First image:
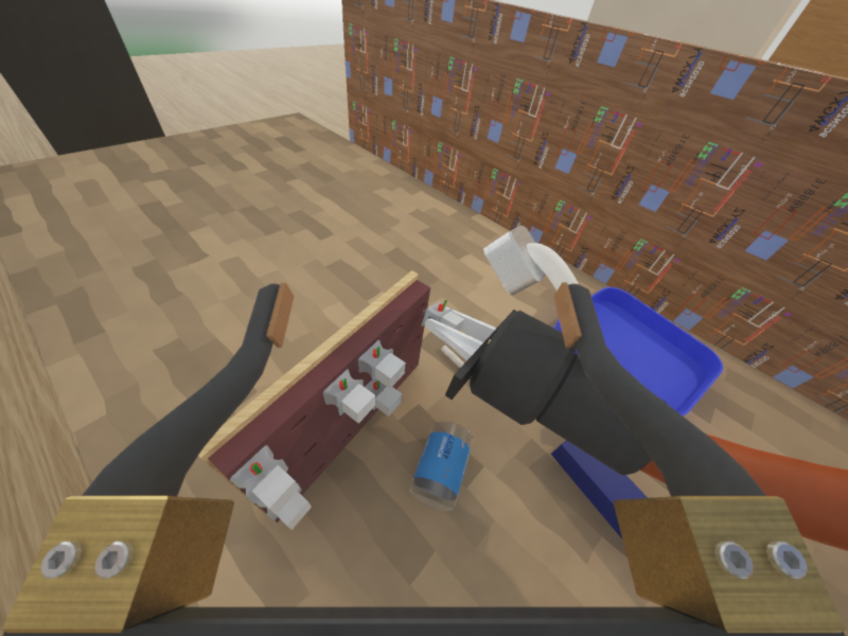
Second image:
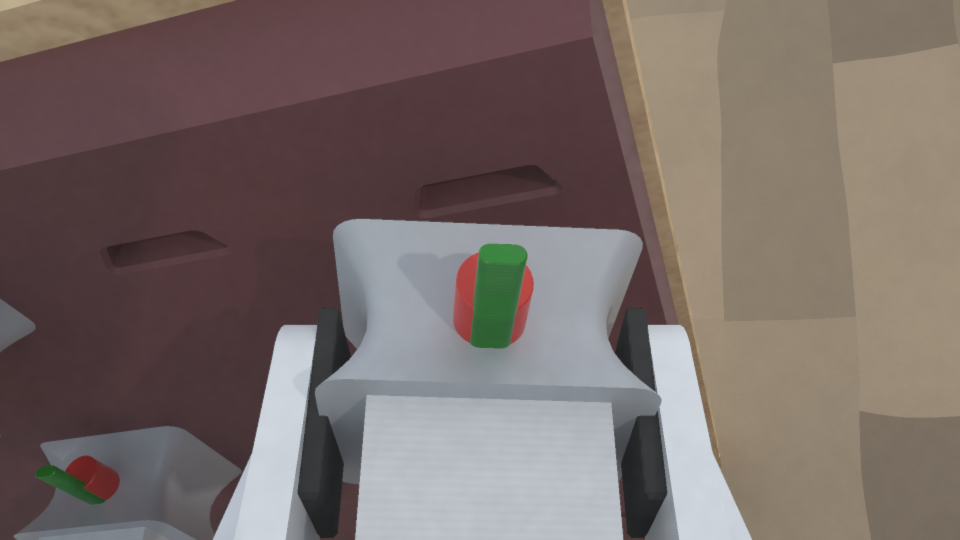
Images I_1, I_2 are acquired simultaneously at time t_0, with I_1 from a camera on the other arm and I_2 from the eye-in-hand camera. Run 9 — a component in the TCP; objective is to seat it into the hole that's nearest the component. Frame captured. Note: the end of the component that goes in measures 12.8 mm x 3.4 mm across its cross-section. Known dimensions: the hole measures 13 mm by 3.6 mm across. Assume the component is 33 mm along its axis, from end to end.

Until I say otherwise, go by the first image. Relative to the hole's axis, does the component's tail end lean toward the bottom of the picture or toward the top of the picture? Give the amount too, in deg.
0°

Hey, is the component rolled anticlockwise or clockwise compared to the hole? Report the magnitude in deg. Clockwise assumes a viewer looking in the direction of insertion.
Clockwise, 21°

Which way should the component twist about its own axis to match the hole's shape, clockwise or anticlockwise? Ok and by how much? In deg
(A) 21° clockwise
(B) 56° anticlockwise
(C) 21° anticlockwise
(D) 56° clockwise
C

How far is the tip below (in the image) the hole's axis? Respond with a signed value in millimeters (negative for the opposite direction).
0.0
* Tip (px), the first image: (425, 310)
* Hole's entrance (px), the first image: (420, 307)
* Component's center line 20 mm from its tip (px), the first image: (444, 321)
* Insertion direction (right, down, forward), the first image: [-0.81, -0.49, 0.32]
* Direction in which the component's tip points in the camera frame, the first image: [-0.81, -0.49, 0.32]
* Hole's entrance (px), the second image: (482, 191)
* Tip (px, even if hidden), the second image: (482, 236)
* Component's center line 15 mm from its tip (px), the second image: (482, 392)
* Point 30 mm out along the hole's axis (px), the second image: (481, 518)
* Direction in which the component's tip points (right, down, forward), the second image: [0.00, -0.83, 0.55]
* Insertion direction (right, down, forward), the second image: [0.00, -0.83, 0.55]
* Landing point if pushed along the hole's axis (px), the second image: (482, 191)
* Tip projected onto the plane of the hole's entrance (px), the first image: (420, 307)
